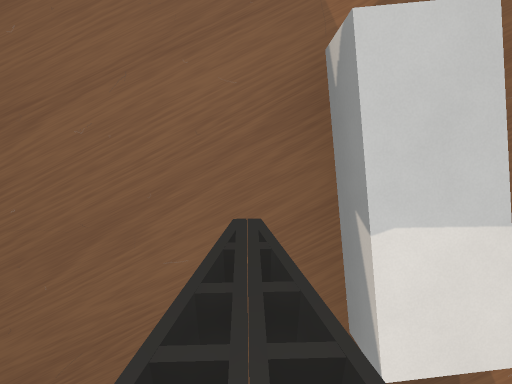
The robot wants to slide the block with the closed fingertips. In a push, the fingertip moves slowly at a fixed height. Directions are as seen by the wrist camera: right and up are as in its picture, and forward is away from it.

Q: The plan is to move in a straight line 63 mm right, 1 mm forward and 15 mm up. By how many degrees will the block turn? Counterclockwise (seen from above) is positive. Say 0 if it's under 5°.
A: 0

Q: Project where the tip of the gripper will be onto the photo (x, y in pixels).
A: (427, 195)

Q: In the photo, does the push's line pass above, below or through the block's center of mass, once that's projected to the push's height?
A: Through it

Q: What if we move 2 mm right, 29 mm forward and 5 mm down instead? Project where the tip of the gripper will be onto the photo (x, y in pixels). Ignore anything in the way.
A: (253, 239)

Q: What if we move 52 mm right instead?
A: (398, 238)

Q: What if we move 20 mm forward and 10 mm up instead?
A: (248, 207)
